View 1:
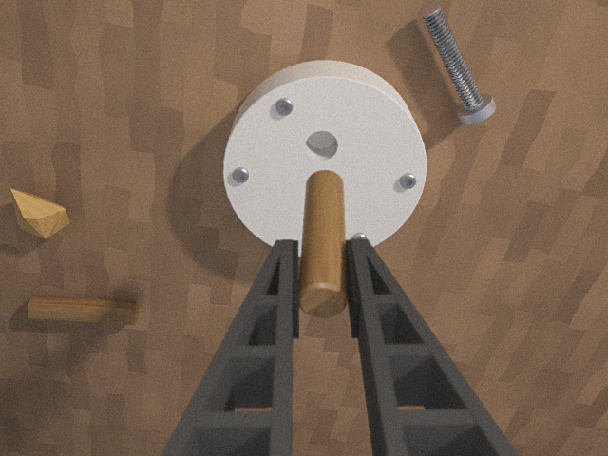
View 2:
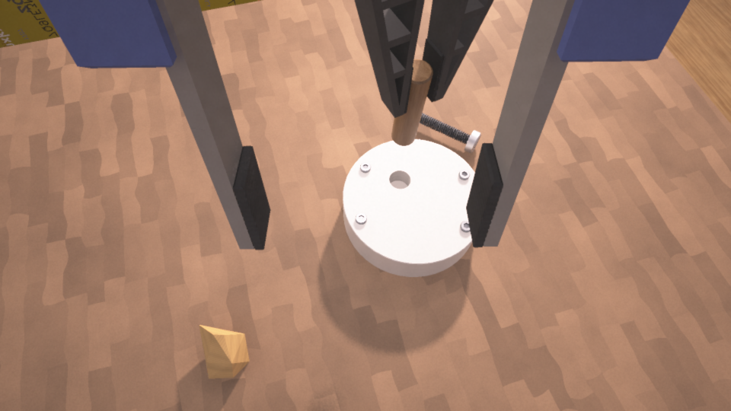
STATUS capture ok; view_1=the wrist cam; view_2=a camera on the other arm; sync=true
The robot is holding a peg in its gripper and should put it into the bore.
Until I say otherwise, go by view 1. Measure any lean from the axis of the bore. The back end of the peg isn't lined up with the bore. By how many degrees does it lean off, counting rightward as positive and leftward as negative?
-2.8°
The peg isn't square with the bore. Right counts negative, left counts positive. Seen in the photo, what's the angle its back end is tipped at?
2.8°
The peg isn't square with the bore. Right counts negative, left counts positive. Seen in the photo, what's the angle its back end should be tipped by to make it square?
-2.8°
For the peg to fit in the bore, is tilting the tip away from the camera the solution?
Yes
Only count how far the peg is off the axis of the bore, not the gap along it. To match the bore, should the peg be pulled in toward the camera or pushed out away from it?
Pushed out
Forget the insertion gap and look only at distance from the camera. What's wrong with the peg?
Too close to the camera.
